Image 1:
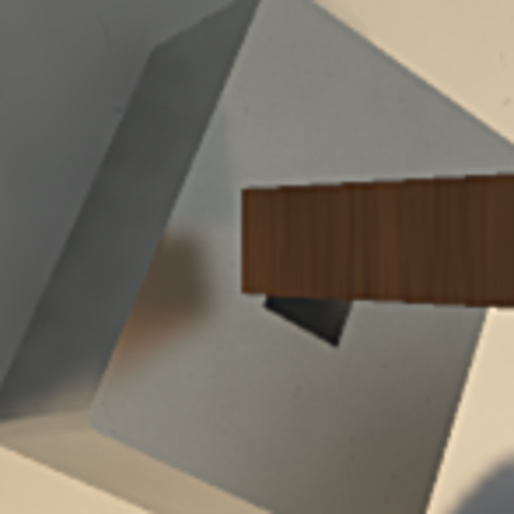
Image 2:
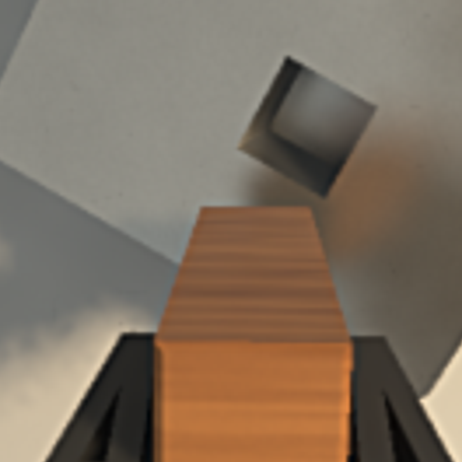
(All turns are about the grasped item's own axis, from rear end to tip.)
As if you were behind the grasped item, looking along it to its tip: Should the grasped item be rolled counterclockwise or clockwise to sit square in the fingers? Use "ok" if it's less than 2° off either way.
ok
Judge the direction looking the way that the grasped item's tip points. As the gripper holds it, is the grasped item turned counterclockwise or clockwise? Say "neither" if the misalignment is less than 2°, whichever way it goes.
neither
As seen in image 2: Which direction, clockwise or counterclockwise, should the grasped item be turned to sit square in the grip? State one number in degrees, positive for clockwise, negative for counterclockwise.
0
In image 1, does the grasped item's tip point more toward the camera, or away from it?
away
